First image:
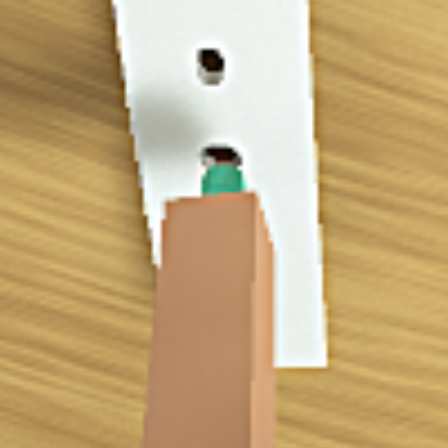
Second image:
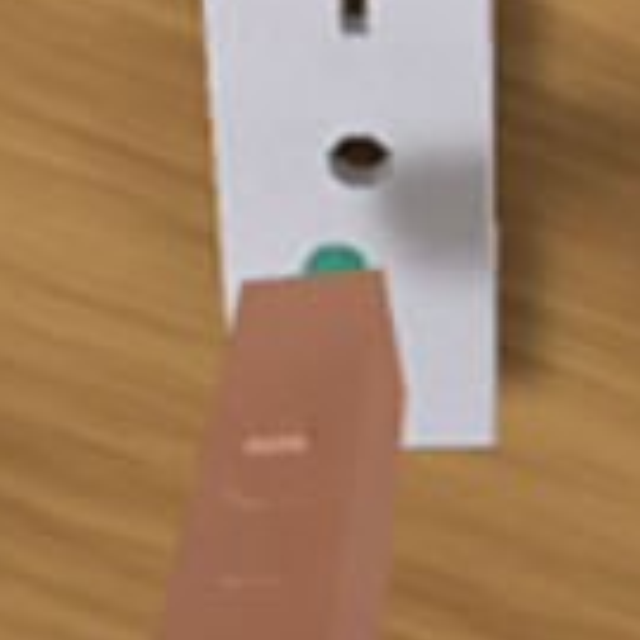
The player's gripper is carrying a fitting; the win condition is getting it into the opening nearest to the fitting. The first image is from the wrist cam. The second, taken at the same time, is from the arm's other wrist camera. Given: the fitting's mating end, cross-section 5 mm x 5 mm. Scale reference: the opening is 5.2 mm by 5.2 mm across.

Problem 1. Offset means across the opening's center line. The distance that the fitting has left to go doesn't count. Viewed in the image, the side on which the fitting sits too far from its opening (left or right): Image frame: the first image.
Right
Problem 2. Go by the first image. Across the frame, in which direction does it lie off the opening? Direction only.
right
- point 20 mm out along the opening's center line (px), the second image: [339, 339]
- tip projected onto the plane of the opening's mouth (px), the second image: [345, 202]
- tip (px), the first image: [224, 178]
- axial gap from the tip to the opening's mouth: 7.9 mm
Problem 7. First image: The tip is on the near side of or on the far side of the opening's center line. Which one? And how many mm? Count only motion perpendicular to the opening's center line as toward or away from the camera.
4.2 mm to the near side
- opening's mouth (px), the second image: [359, 162]
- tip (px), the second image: [337, 269]
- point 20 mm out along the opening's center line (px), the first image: [208, 274]
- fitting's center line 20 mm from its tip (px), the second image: [304, 456]
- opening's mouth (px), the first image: [220, 159]
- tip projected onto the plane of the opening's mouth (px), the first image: [228, 135]
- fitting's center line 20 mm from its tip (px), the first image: [217, 308]
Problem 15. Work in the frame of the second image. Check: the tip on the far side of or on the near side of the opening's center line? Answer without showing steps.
far side
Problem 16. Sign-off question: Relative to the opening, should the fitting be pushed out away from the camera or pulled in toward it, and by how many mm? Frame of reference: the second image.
In toward the camera, 4.2 mm
